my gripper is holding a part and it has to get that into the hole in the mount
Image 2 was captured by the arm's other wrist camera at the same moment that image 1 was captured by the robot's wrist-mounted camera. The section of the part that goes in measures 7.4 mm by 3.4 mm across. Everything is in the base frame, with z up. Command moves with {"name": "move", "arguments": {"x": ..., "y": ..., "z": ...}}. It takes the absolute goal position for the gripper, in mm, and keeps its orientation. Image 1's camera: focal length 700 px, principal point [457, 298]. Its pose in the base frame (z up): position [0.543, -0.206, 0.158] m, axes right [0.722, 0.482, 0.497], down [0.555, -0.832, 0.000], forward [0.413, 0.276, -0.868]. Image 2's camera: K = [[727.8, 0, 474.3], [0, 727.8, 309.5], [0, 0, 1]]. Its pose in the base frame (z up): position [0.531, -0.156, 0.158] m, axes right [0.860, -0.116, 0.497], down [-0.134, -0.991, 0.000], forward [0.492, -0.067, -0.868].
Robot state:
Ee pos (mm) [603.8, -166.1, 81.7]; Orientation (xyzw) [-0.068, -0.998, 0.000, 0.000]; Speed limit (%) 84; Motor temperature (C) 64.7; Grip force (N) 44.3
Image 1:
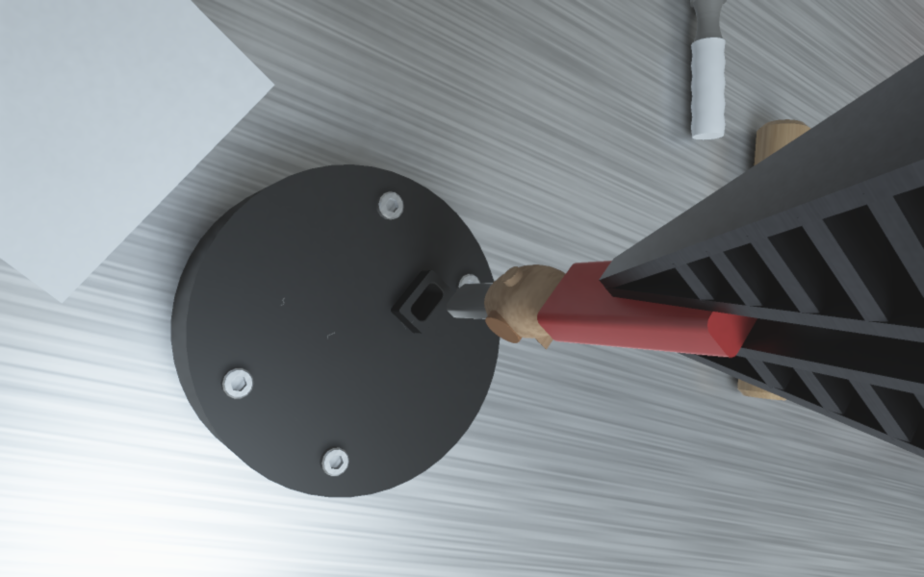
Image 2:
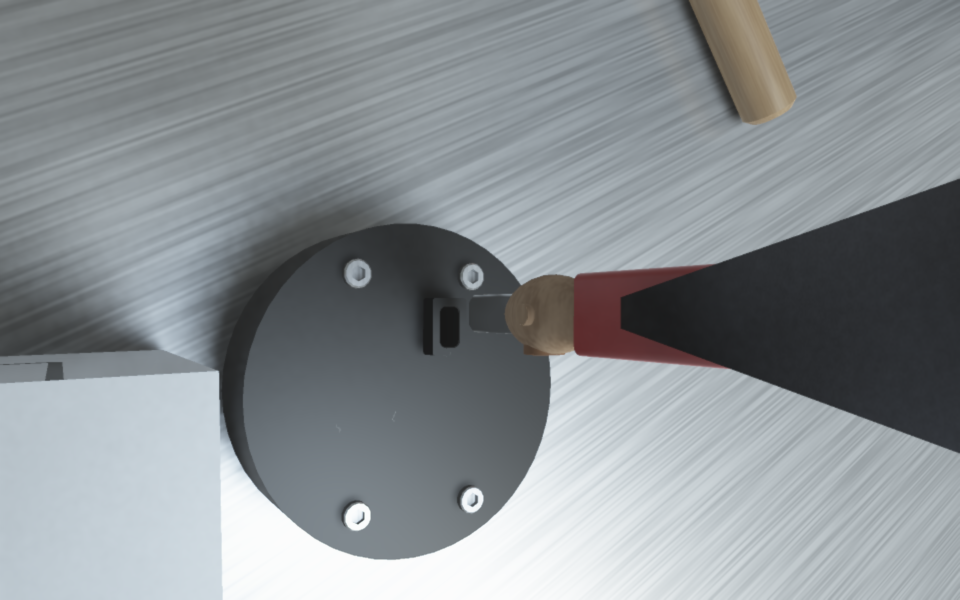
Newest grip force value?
44.3 N
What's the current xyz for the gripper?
[603.8, -166.1, 81.7]
